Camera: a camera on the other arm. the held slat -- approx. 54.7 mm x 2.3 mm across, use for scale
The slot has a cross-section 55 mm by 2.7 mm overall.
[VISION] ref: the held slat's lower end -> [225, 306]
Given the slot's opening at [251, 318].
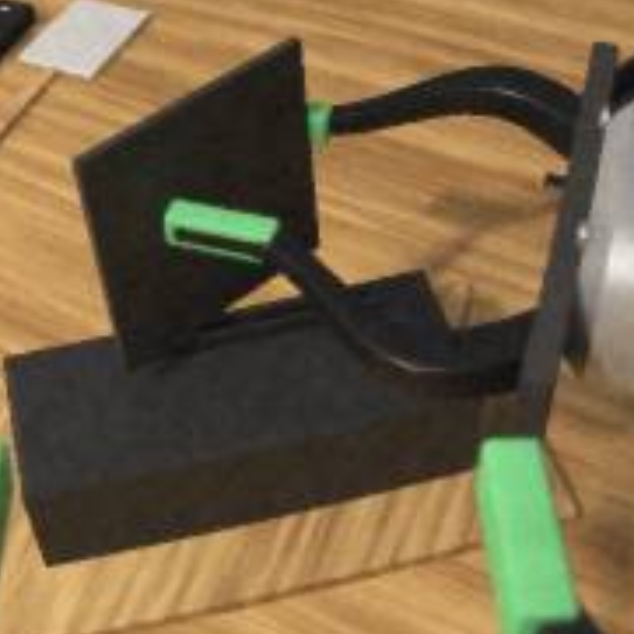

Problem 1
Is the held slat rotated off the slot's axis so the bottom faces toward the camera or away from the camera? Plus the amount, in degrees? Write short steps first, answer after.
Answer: Bottom at [225, 306]
50 mm back along its center line: [195, 122]
If it were straight, that would be at [207, 128]
The difference has a component of 7.1 px away from the camera
At about 3.2 px/mm, that's 7.1 / 3.2 = 2.2 mm
Its rear end leans asin(2.2 / 50) = 3° that way, so its bottom points toward the camera
Answer: Toward, 3 degrees

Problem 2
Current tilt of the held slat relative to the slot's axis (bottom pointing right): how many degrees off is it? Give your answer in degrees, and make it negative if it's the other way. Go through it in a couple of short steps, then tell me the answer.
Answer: Bottom at [225, 306]
50 mm back along its center line: [195, 122]
If it were straight, that would be at [207, 128]
The difference has a component of 11.9 px left
At about 5.18 px/mm, that's 11.9 / 5.18 = 2.3 mm
Its rear end leans asin(2.3 / 50) = 3° that way, so its bottom points right
Answer: 3

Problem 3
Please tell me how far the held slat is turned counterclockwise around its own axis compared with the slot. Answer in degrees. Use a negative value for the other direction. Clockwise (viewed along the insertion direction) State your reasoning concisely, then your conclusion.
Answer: Across its bottom, its midline runs from [126, 371] to [316, 245]
Matched to the slot, that would run from [104, 335] to [344, 277]
So it's rolled about 27° counterclockwise
Answer: 27

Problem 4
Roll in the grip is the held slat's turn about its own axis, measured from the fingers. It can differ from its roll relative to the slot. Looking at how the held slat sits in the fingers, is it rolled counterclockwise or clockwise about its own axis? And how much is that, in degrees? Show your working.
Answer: Across its bottom, its midline runs from [126, 371] to [316, 245]
Square in the fingers, that would run from [180, 397] to [264, 226]
So it's rolled about 31° clockwise
Answer: Clockwise, 31 degrees

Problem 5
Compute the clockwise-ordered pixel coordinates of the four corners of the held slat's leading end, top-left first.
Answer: [123, 369], [313, 243], [320, 247], [129, 374]

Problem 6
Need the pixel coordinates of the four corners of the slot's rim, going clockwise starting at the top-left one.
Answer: [128, 339], [368, 288], [372, 297], [130, 348]

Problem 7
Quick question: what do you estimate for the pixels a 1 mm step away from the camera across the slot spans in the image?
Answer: 3.3

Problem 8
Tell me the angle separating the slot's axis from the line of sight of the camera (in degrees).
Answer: 43 degrees

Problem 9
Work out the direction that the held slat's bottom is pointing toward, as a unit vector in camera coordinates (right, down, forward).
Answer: [0.11, 0.75, 0.65]

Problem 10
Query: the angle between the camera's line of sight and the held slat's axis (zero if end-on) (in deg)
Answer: 46 degrees

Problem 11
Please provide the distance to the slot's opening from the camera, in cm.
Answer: 27.4 cm

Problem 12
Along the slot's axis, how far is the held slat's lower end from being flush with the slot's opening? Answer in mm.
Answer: 3.5 mm

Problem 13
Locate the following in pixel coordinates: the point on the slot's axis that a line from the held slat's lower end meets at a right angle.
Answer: [250, 307]

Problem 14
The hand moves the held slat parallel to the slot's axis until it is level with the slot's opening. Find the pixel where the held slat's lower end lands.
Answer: [226, 317]
